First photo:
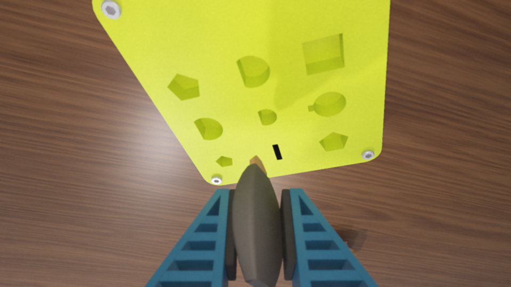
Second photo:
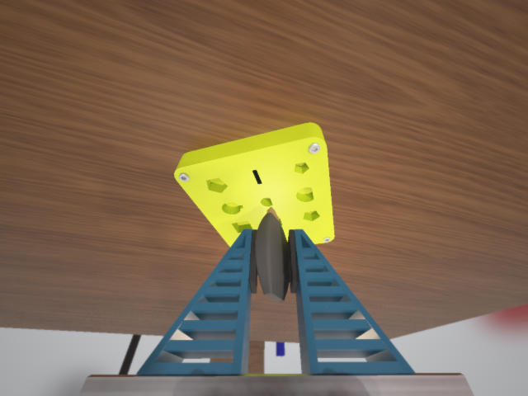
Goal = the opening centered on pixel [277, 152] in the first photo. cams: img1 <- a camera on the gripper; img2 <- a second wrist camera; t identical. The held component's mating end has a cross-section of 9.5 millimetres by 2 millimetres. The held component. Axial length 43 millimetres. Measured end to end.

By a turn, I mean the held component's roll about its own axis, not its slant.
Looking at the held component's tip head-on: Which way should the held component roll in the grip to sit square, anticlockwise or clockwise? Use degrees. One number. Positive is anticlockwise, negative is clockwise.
29.0

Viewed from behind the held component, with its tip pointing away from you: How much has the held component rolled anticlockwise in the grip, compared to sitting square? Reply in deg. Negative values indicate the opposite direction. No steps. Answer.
29.0

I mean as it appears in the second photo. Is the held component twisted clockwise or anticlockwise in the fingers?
anticlockwise
